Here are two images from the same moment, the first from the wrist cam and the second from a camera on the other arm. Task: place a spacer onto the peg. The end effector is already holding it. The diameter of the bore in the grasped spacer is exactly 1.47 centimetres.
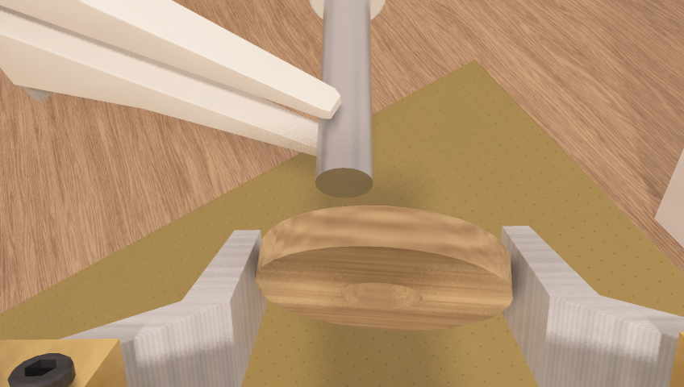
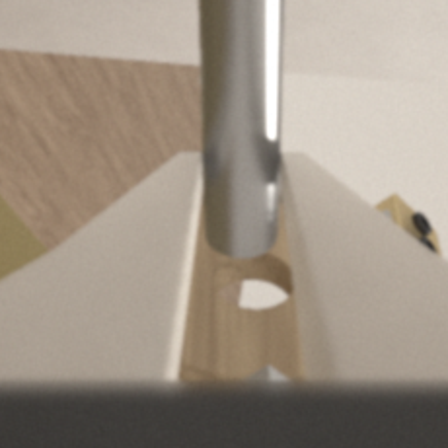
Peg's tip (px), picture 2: x=241, y=231
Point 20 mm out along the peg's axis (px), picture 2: x=241, y=318
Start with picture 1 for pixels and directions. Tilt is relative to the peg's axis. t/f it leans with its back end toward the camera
false
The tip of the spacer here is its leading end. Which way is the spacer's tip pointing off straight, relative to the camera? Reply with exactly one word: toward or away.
toward
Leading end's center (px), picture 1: x=383, y=261
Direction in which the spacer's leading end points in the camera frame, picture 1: [0.08, -0.88, 0.46]
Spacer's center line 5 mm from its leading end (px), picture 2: x=252, y=300
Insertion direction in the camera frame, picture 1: [0.01, -0.87, 0.50]
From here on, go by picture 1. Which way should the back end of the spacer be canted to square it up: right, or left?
It should be canted right.
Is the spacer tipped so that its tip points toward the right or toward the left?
Its tip points toward the right.
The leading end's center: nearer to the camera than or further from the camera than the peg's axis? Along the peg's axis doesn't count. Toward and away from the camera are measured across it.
Nearer
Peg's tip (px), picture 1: x=344, y=183
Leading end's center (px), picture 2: x=253, y=278
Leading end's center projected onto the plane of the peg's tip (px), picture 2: x=254, y=199
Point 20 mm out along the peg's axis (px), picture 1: x=342, y=273
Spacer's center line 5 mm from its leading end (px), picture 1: x=381, y=286
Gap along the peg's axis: 18.3 mm
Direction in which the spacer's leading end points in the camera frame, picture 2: [0.03, -0.88, -0.47]
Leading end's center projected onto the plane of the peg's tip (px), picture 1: x=381, y=177
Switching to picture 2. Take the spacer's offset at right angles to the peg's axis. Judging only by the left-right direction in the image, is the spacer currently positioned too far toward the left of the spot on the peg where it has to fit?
No
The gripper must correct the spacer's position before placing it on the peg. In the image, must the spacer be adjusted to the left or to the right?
To the left
